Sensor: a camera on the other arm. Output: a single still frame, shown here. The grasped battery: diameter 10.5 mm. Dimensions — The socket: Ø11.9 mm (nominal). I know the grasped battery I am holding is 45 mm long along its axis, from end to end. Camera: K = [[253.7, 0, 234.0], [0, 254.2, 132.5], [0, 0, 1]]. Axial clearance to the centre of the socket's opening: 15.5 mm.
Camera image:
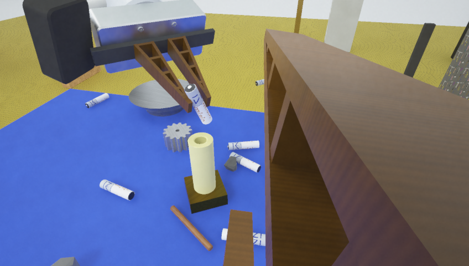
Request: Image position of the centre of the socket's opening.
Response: (200, 139)
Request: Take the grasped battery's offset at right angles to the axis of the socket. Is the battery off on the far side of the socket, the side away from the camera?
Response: Yes
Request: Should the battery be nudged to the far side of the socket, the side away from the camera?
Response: No
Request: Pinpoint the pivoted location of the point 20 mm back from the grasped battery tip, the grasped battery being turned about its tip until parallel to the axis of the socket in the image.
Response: (205, 102)
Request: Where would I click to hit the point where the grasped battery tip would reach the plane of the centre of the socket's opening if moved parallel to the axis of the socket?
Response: (208, 133)
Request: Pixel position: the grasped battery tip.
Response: (207, 120)
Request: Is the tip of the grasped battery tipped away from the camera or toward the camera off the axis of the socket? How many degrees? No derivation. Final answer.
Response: 15° away
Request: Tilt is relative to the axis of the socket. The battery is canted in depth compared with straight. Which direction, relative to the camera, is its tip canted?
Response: Away from the camera
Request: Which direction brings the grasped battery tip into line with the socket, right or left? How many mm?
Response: 8.0 mm left
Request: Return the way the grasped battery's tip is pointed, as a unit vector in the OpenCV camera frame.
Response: [0.24, 0.58, 0.78]
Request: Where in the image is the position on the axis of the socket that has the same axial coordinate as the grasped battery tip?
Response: (199, 126)
